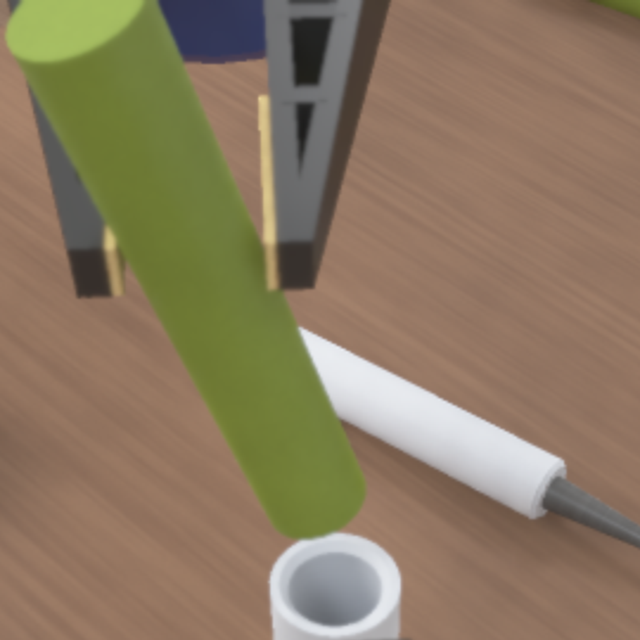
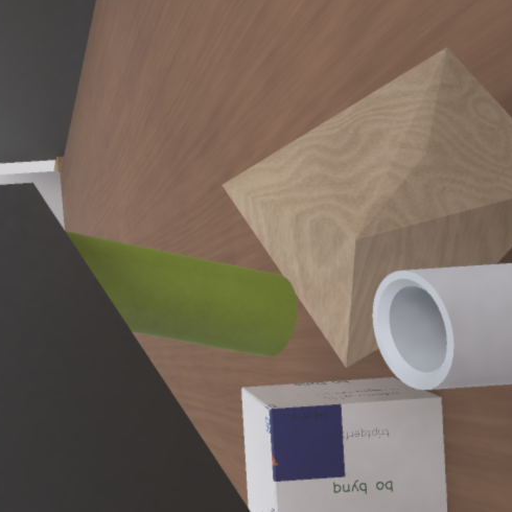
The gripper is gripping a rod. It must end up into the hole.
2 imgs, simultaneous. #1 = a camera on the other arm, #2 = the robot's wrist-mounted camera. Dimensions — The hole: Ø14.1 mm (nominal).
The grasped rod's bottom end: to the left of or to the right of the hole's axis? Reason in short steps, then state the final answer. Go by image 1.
Tip at (316, 497), hole at (335, 583)
Gap along the axis ≈ 22.0 mm
Pushed straight in, it lands at (320, 600)
Its miss has a component of 15.5 px to the left
Scale that way ≈ 6.8 px/mm
Offset = 15.5 / 6.8 = 2.3 mm
Final answer: Left
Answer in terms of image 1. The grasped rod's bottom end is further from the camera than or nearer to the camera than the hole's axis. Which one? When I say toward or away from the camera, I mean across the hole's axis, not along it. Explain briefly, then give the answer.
Image 1: tip at (316, 497), hole at (335, 583)
Image 2: tip at (271, 315), hole at (409, 329)
Let g be the gap along the axis, d the offset away from image 1's camera, and s the offset to the right in image 1
s ≈ -2.3 mm
In image 1 it looks 11.4 mm out along the axis: 0.62 g + 0.78 d + 0.01 s = 11.4
In image 2 it looks 18.8 mm out along the axis: 0.84 g - 0.4 d + 0.38 s = 18.8
Solving: g = 22.0 mm, d = -2.9 mm
Final answer: Nearer
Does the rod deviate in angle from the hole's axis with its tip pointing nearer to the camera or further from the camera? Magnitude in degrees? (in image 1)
Further, 2 degrees
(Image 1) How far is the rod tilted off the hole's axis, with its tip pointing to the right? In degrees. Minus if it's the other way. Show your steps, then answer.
Tip at (316, 497)
50 mm back along its center line: (169, 199)
If it were straight, that would be at (304, 168)
The difference has a component of 135.9 px to the left
At about 9.72 px/mm, that's 135.9 / 9.72 = 14.0 mm
Its rear end leans asin(14.0 / 50) = 16° that way, so its tip points to the right
Final answer: 16
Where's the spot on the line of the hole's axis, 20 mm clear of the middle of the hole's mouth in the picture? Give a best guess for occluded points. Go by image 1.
(333, 491)
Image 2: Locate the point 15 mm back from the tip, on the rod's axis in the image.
(187, 298)
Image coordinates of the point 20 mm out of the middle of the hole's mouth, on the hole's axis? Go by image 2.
(288, 337)
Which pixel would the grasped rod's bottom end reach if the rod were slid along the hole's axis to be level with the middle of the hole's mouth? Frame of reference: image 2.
(402, 306)
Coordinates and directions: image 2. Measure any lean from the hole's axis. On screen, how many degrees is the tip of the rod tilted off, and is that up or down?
13°, down
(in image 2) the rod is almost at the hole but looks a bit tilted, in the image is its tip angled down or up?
its tip is angled down.
